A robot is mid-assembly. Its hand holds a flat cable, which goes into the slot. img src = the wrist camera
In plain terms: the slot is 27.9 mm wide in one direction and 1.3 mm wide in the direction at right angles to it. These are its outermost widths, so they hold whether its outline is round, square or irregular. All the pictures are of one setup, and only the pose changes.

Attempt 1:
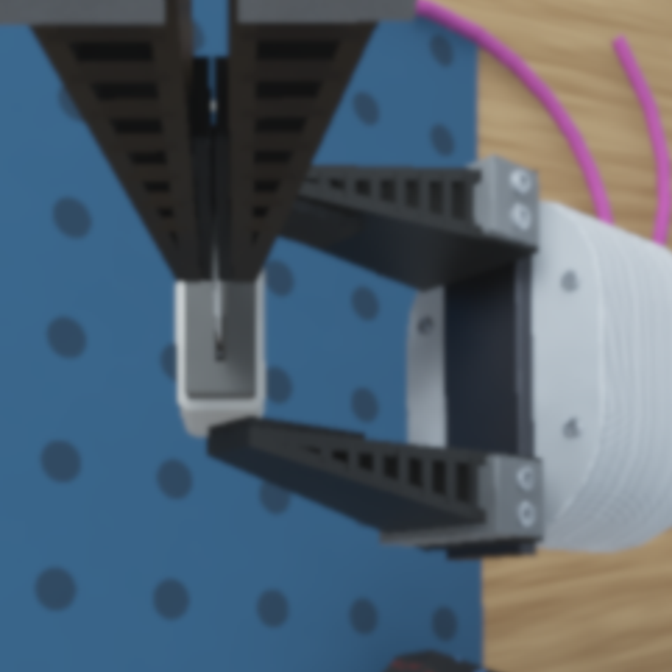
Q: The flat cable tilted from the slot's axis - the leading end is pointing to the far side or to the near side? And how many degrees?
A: 0°

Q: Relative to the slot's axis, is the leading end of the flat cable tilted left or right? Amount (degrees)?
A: 0°

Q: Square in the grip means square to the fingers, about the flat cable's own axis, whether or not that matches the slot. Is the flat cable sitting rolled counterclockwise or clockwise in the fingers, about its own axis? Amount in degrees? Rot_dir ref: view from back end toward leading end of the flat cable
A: 0°

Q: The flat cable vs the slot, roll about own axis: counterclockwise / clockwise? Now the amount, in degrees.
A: 0°

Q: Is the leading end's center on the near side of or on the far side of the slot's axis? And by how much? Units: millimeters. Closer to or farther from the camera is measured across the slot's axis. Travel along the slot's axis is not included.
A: 0.0 mm
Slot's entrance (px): (219, 284)
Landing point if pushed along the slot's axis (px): (219, 284)
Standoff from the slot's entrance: 1.8 mm

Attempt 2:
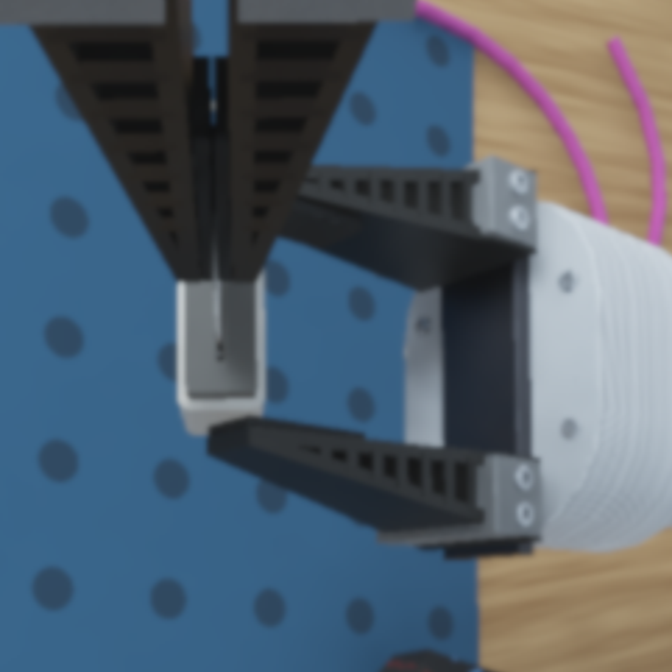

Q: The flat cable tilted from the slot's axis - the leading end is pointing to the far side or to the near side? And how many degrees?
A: 0°

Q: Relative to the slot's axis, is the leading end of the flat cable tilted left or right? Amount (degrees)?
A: 0°

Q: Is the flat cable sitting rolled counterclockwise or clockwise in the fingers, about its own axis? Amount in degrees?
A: 0°

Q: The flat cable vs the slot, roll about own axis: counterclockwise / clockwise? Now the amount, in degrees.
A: 0°

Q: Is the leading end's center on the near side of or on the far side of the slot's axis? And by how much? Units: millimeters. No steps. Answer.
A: 0.2 mm to the near side
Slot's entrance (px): (220, 284)
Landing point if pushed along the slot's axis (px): (219, 285)
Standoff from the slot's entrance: 2.2 mm

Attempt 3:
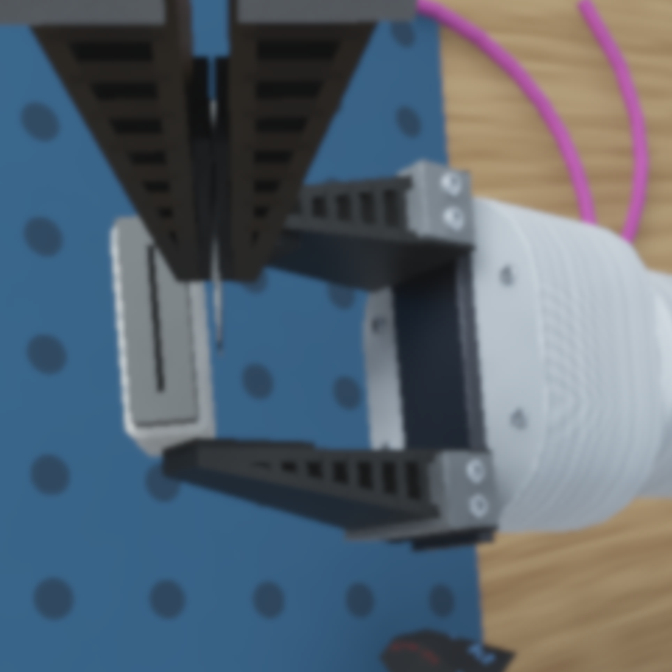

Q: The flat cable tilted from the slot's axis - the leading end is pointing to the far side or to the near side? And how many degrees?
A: 1° to the near side

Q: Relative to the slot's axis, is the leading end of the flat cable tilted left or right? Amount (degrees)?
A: 2° left

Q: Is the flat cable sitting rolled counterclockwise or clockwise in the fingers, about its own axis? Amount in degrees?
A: 0°

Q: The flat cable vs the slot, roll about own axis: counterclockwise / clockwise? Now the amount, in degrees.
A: 4° clockwise
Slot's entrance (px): (155, 318)
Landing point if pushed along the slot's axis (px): (223, 300)
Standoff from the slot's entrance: 11.6 mm

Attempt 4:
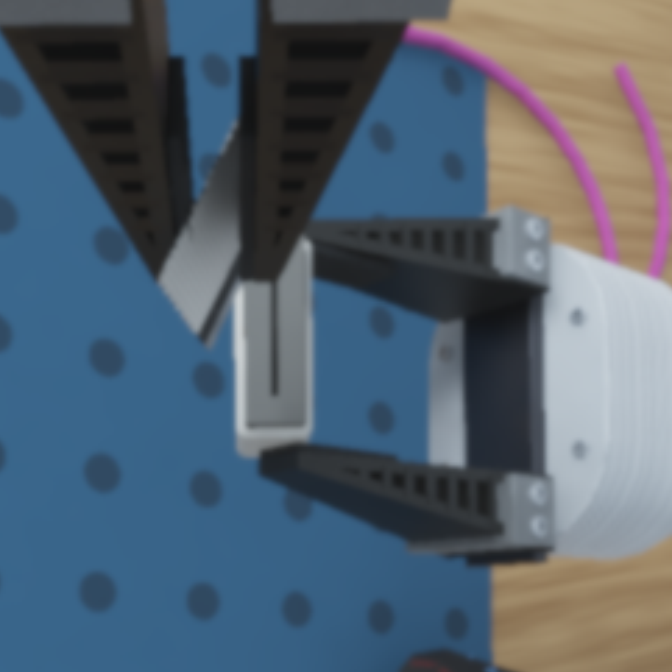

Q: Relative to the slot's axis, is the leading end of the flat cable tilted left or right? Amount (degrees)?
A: 9° right

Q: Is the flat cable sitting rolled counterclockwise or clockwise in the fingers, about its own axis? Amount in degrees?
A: 27° clockwise

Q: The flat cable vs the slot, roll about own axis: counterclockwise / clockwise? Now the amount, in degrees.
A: 27° clockwise
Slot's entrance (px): (275, 328)
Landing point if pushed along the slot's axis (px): (242, 328)
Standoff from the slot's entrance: 29.0 mm

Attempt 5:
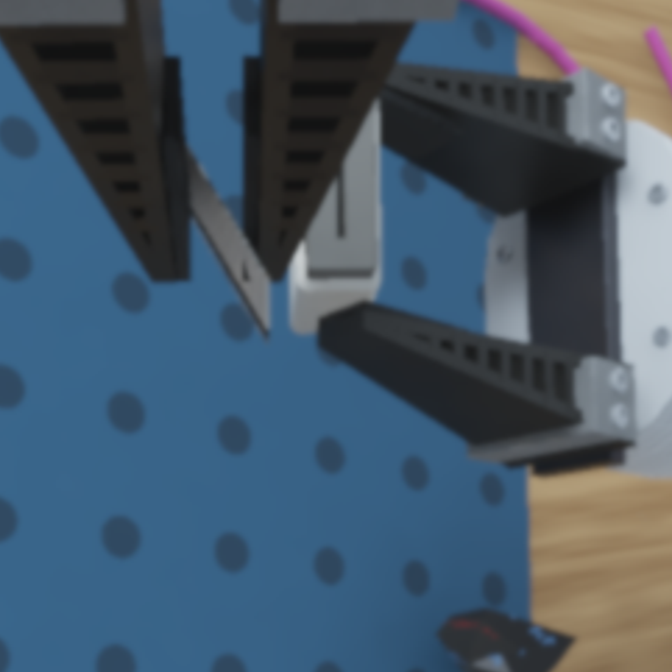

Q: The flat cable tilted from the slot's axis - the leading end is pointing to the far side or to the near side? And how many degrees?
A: 3° to the far side

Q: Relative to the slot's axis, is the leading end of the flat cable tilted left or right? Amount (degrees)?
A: 1° right

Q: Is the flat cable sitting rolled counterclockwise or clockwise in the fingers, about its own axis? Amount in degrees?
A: 30° counterclockwise

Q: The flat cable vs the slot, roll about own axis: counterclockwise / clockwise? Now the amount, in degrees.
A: 30° counterclockwise

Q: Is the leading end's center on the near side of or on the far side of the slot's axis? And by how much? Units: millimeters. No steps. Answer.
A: 25.7 mm to the near side
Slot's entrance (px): (340, 164)
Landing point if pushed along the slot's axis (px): (229, 290)
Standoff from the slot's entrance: 5.3 mm

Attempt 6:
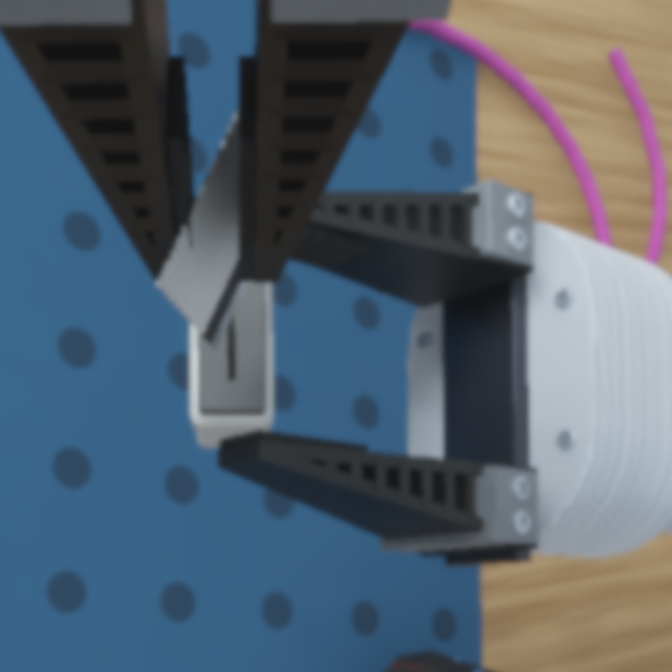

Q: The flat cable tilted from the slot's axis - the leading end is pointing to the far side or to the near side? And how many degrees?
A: 0°

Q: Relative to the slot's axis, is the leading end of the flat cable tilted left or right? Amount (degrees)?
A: 12° right

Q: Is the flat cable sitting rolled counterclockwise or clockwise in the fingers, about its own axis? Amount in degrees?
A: 26° clockwise

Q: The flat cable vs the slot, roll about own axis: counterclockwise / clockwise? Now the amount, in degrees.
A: 26° clockwise

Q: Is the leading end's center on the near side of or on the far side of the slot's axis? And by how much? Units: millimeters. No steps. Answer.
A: 0.8 mm to the far side
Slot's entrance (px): (231, 307)
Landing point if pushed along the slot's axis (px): (247, 302)
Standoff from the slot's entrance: 13.1 mm

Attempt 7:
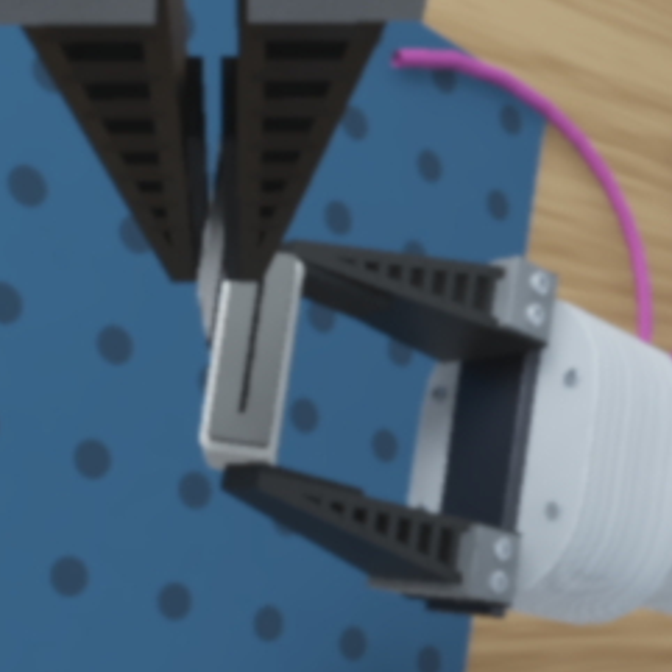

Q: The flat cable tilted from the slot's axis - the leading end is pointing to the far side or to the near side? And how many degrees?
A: 0°

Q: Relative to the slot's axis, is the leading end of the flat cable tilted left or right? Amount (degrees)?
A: 1° right

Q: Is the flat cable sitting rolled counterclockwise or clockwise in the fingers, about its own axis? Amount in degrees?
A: 8° clockwise

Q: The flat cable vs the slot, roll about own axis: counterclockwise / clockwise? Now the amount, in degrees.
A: 0°

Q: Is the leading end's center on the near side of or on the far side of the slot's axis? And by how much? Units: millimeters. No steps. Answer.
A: 4.5 mm to the far side
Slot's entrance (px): (251, 345)
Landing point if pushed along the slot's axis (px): (225, 324)
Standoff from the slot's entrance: 26.7 mm

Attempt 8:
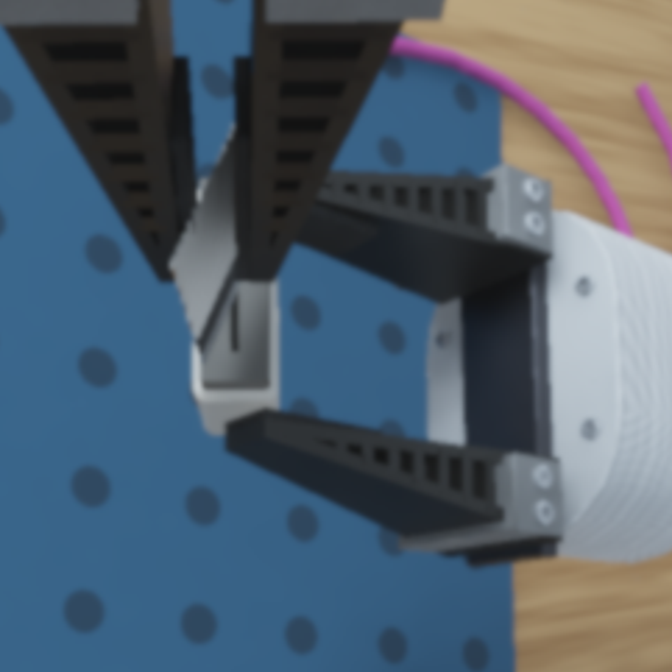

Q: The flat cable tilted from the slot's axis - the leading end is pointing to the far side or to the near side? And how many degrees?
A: 5° to the near side

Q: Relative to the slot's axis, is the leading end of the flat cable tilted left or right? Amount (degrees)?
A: 2° right

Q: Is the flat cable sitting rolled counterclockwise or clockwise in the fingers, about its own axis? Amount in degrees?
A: 23° clockwise

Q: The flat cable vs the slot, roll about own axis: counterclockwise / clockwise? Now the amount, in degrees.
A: 23° clockwise

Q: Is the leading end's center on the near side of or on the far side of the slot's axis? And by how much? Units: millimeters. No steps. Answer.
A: 6.2 mm to the near side
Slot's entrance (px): (234, 278)
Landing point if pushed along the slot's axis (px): (235, 310)
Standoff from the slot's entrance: 6.9 mm
